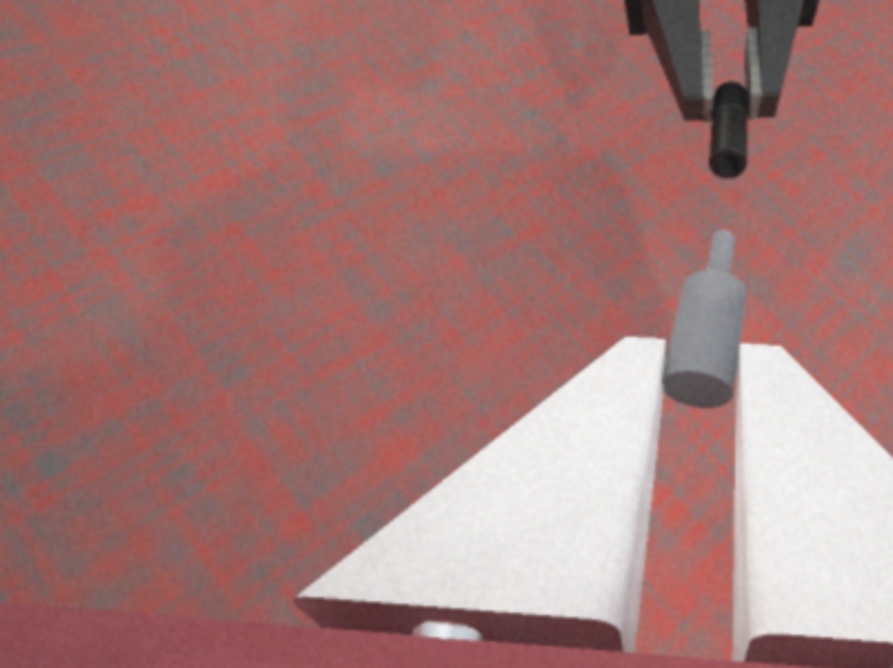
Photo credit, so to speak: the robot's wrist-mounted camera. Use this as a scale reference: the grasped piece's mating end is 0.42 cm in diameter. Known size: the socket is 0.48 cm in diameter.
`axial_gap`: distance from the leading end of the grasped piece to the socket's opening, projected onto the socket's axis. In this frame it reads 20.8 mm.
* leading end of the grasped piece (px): [724, 237]
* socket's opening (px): [727, 164]
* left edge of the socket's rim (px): [716, 164]
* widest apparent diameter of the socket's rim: 23 px
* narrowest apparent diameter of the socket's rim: 19 px
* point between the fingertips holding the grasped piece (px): [702, 352]
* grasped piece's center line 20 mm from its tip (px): [708, 322]
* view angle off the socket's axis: 38°
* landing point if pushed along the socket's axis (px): [727, 164]
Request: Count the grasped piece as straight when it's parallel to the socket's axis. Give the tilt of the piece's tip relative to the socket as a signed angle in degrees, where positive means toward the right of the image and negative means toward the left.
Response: +6°
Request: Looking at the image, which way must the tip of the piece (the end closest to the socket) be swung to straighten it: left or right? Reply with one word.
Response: left
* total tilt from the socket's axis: 6°
